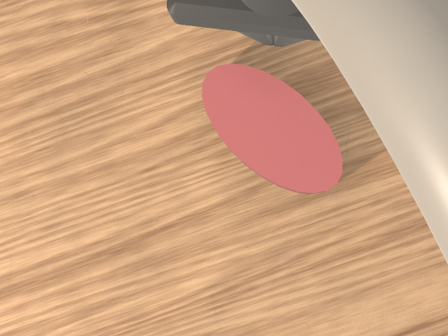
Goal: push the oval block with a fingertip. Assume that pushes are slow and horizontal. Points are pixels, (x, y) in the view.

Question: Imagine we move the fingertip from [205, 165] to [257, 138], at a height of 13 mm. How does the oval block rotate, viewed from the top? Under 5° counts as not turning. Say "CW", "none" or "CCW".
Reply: none

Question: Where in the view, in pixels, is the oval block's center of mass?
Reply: [272, 130]

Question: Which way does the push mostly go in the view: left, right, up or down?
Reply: right
